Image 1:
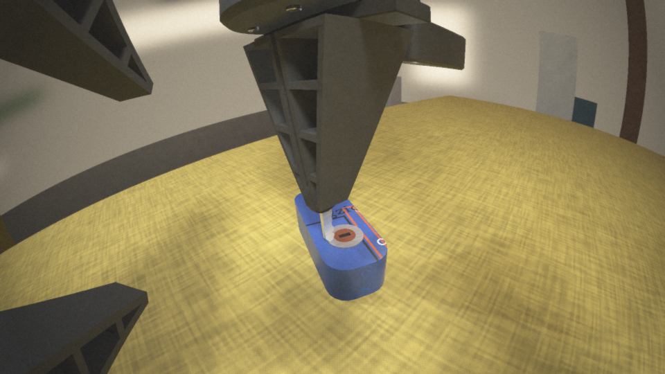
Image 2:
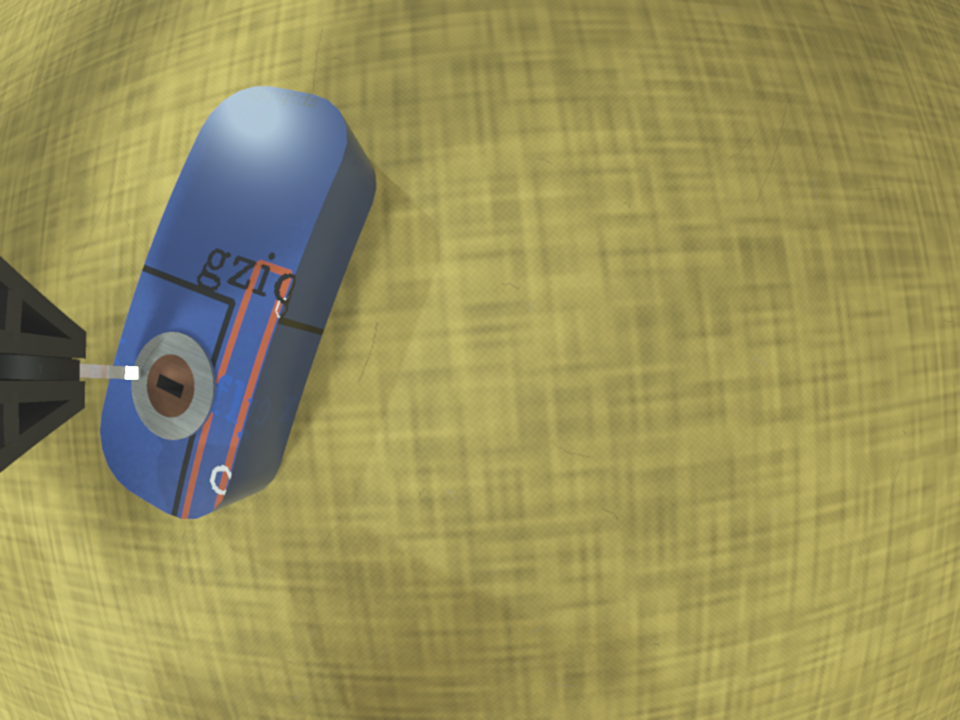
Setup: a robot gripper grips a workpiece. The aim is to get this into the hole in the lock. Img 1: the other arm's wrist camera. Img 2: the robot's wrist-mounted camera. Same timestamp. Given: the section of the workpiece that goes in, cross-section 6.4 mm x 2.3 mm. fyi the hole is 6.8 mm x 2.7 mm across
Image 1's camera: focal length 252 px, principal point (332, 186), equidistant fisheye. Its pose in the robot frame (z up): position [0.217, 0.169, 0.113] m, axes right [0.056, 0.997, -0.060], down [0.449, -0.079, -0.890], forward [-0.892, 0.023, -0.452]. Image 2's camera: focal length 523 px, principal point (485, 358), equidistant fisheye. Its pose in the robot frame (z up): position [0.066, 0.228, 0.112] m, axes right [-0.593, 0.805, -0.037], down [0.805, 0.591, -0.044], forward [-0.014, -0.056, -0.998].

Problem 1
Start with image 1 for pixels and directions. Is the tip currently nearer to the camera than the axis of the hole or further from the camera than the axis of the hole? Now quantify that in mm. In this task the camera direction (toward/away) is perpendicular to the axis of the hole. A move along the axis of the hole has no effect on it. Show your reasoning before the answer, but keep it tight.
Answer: Image 1: tip at (329, 239), hole at (344, 235)
Image 2: tip at (137, 373), hole at (170, 385)
Let g be the gap along the axis, d the offset away from image 1's camera, and s the offset to the right in image 1
s ≈ -8.3 mm
In image 1 it looks -2.2 mm out along the axis: 0.79 g + 0.62 d + 0.02 s = -2.2
In image 2 it looks 7.1 mm out along the axis: 0.6 g - 0.51 d - 0.62 s = 7.1
Solving: g = 0.2 mm, d = -3.6 mm
Answer: nearer, 3.6 mm

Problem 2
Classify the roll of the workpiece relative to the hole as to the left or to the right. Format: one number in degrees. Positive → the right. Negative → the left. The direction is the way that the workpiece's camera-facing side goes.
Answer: 19

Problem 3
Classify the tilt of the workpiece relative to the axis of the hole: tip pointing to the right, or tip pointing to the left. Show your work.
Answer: Tip at (329, 239)
20 mm back along its center line: (325, 209)
If it were straight, that would be at (327, 209)
The difference has a component of 1.5 px to the left
At about 1.99 px/mm, that's 1.5 / 1.99 = 0.8 mm
Its back end leans asin(0.8 / 20) = 2° that way, so its tip points to the right
Answer: right

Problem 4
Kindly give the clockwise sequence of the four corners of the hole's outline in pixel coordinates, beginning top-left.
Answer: (338, 235), (349, 232), (351, 235), (339, 238)

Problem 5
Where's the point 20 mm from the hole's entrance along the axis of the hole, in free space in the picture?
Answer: (343, 204)

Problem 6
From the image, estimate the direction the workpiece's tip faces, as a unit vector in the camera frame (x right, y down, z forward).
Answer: [0.10, 0.88, 0.47]

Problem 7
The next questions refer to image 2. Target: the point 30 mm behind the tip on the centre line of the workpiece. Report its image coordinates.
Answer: (22, 367)

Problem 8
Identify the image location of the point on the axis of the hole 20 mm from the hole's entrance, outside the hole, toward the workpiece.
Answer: (102, 386)

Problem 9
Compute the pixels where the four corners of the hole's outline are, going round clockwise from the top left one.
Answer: (159, 373), (184, 385), (180, 398), (156, 386)

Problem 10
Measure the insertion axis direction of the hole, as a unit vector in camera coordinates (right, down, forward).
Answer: [0.04, 0.04, 1.00]

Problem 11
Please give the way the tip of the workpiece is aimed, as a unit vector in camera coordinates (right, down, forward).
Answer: [0.08, 0.05, 1.00]

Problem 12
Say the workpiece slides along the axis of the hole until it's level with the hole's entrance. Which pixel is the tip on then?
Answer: (137, 373)

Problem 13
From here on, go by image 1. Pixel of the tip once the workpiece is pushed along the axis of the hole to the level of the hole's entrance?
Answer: (329, 240)
